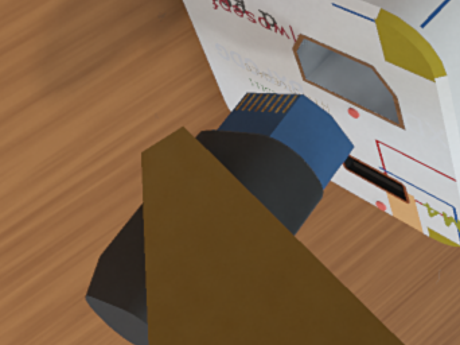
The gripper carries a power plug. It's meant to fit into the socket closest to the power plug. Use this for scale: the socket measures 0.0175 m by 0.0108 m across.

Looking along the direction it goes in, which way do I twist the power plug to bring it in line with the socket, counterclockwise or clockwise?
Twist it 23° clockwise.
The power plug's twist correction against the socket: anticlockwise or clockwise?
The twist correction is clockwise.
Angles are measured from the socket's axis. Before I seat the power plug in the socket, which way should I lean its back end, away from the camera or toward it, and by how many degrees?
Away from the camera, by 4 degrees.
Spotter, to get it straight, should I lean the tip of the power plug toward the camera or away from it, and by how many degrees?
Toward the camera, 4°
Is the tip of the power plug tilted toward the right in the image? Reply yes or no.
no
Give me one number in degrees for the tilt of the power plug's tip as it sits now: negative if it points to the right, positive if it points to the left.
+6°
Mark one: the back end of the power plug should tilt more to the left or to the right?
left
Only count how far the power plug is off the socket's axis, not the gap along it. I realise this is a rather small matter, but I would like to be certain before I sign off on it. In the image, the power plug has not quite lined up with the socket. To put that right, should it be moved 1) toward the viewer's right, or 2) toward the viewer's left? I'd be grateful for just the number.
1
